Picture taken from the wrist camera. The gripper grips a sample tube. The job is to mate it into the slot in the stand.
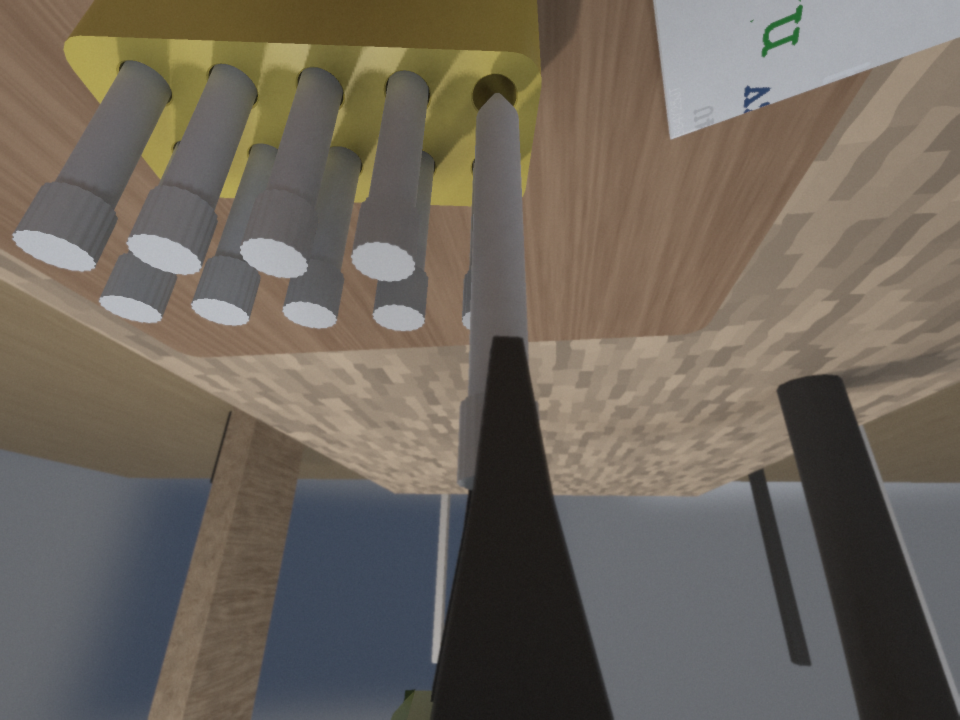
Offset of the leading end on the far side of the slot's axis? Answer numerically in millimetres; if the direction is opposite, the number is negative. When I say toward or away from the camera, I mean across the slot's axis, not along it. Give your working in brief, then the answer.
Leading end at (497, 98), slot at (494, 97)
Gap along the axis ≈ 2.0 mm
Pushed straight in, it lands at (497, 93)
Its miss has a component of 4.4 px to the near side
Scale that way ≈ 3.66 px/mm
Offset = 4.4 / 3.66 = 1.2 mm
So: -1.2
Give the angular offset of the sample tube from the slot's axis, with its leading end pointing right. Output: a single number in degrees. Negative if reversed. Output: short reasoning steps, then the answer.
Leading end at (497, 98)
50 mm back along its center line: (498, 242)
If it were straight, that would be at (495, 250)
The difference has a component of 2.3 px right
At about 4.71 px/mm, that's 2.3 / 4.71 = 0.5 mm
Its rear end leans asin(0.5 / 50) = 1° that way, so its leading end points left
So: -1
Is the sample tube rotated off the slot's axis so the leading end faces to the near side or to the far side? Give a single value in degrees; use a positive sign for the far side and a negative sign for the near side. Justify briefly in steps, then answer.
If it were straight, the sample tube would be seen about 34° from end-on
It's seen about 31° from end-on
Its rear end leans 34 - 31 = 3° to the near side, so its leading end points to the far side
So: 3
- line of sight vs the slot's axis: 34°
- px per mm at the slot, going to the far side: 3.6
